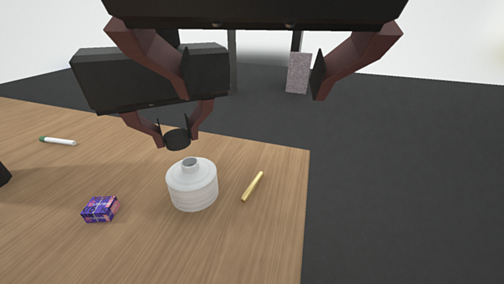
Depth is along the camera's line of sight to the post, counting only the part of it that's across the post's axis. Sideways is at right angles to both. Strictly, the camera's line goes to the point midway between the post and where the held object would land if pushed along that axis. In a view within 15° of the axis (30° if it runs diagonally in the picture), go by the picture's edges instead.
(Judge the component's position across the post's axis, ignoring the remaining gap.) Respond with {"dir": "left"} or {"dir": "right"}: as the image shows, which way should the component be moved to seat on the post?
{"dir": "right"}

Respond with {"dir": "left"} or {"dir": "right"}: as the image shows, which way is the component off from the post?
{"dir": "left"}
